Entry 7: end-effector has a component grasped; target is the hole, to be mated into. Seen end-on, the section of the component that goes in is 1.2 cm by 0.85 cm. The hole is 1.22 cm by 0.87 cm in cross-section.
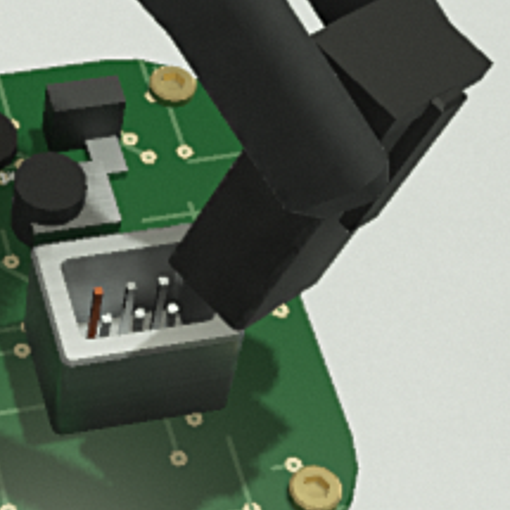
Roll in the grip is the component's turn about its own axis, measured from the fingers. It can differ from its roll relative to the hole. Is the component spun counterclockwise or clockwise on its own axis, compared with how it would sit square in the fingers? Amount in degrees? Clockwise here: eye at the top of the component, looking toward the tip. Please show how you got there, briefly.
Across its tip, its midline runs from [207, 236] to [278, 309]
Square in the fingers, that would run from [198, 244] to [286, 300]
So it's rolled about 20° clockwise
Answer: 20° clockwise
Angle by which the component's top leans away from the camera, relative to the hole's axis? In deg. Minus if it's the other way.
10
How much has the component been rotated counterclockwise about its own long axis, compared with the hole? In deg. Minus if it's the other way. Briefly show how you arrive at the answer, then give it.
Across its tip, its midline runs from [207, 236] to [278, 309]
Matched to the hole, that would run from [227, 232] to [258, 313]
So it's rolled about 31° counterclockwise
Answer: 31
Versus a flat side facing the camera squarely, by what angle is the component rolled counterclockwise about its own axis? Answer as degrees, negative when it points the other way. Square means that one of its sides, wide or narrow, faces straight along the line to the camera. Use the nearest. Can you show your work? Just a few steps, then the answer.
Across its tip, its midline runs from [207, 236] to [278, 309]
Square to the camera, that would run from [200, 242] to [285, 302]
So it's rolled about 16° clockwise
Answer: -16
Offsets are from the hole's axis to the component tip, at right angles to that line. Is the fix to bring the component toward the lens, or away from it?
Away from the lens, 3.9 mm.
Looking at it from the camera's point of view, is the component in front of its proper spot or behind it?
front
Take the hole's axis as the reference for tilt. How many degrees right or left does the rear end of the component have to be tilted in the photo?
16° left.
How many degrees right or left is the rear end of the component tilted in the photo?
16° right.
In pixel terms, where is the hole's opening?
[137, 289]
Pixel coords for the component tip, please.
[242, 272]
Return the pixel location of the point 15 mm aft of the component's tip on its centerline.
[327, 154]
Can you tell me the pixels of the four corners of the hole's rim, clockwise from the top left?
[58, 259], [190, 240], [218, 320], [81, 341]
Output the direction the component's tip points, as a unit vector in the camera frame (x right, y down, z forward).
[-0.33, 0.65, 0.68]
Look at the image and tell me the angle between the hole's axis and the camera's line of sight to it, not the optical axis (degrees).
35
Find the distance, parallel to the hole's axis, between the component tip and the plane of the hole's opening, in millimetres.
11.2 mm
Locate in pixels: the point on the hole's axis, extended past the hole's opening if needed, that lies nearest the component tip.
[151, 214]
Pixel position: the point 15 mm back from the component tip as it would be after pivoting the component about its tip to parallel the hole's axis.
[270, 160]
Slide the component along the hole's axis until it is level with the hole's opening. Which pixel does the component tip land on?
[224, 346]
